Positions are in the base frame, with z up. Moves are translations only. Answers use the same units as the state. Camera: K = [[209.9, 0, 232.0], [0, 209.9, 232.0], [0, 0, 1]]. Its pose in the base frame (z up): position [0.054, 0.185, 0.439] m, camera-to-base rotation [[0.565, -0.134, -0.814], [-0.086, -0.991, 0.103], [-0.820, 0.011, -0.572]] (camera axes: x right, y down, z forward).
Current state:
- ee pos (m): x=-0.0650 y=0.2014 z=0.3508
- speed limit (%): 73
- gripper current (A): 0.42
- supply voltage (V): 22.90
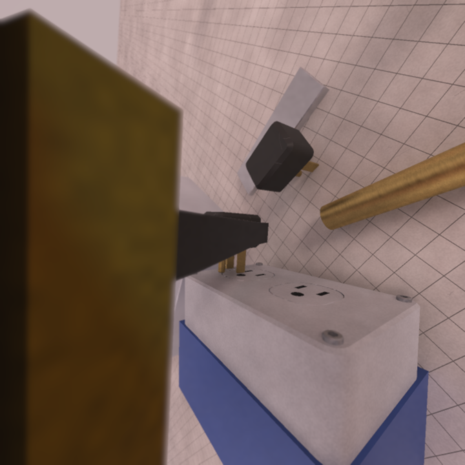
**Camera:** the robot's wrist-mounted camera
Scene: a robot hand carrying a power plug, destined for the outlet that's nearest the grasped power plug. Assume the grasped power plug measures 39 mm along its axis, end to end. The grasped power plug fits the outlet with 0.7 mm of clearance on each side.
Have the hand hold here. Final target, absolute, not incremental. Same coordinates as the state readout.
x=-0.0650 y=0.2014 z=0.3508
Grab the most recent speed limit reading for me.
73%
